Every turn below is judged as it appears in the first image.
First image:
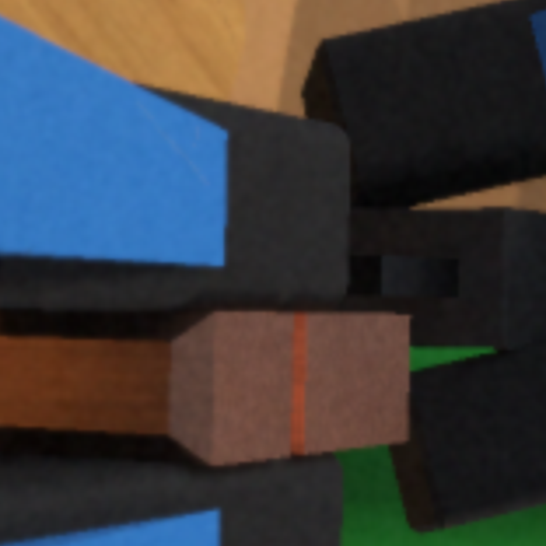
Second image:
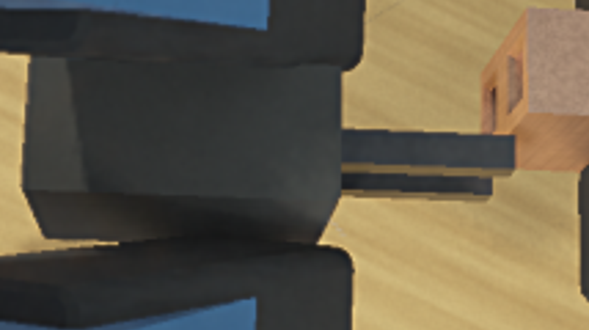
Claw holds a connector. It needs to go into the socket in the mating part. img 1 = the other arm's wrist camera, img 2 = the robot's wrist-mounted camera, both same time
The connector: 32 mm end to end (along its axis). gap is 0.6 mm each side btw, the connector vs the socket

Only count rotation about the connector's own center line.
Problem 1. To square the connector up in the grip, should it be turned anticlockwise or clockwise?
Anticlockwise
